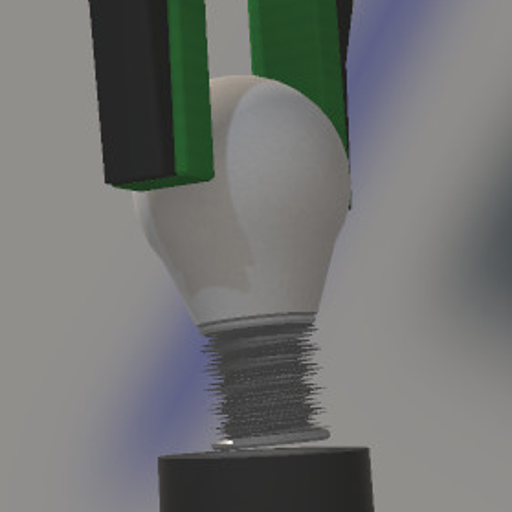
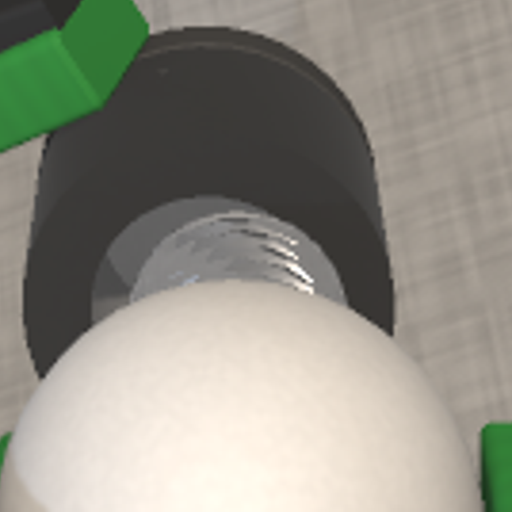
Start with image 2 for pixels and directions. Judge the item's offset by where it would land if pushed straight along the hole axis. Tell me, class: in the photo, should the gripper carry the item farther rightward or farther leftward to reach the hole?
It should carry it farther leftward.
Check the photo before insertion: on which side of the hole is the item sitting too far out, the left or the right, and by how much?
The right, 2.3 mm
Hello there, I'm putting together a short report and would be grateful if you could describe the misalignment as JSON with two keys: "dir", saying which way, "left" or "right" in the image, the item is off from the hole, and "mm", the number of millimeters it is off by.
{"dir": "right", "mm": 2.3}
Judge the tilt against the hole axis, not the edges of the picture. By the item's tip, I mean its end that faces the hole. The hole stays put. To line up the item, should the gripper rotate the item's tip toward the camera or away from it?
Rotate the tip 3° toward the camera.
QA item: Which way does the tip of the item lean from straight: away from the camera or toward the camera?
The tip leans 3° away from the camera.
